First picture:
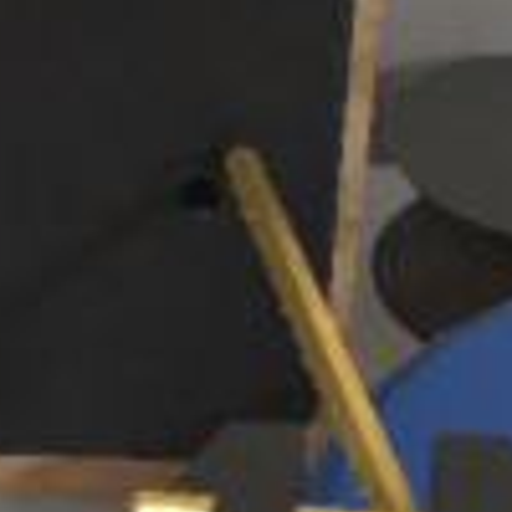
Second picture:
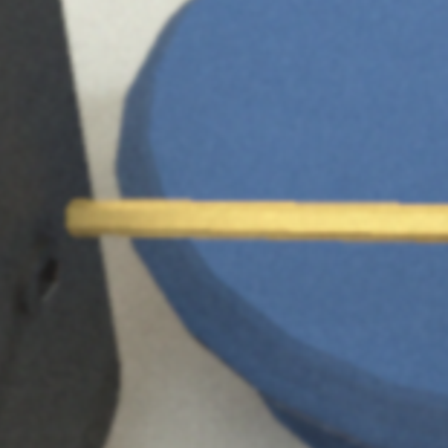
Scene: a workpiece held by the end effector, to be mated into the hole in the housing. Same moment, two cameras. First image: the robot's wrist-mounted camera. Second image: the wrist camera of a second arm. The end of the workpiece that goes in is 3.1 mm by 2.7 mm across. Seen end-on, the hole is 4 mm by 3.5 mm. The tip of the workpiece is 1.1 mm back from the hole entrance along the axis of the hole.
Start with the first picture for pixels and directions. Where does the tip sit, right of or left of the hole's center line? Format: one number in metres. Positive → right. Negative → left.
0.003
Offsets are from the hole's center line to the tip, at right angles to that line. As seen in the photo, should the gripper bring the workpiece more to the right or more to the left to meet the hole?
It should bring it more to the left.
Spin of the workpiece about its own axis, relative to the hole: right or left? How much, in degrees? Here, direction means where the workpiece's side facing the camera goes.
Hard to tell from this view: probably between 5° right and 34° right. A closer look or another angle would help.
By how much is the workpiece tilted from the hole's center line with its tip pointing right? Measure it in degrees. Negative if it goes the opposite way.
-13
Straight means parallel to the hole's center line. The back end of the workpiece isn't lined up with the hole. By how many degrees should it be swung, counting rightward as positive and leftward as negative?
-13°
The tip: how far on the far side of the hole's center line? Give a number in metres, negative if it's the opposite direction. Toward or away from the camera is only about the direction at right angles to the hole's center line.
-0.005
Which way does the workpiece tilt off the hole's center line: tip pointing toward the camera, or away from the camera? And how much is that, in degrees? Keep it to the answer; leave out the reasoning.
away, 8°
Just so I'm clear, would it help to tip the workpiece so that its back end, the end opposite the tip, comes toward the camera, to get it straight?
No
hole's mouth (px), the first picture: (199, 197)
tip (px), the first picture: (240, 160)
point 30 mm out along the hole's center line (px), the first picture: (178, 439)
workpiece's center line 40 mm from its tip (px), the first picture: (363, 443)
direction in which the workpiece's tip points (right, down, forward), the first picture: [-0.28, -0.63, 0.73]
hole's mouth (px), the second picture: (48, 278)
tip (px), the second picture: (70, 217)
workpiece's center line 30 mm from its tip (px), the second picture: (413, 223)
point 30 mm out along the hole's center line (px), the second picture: (367, 379)
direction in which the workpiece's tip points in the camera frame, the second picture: [-0.97, -0.01, 0.23]
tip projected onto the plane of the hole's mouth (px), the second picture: (60, 214)
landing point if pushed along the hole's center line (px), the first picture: (240, 152)
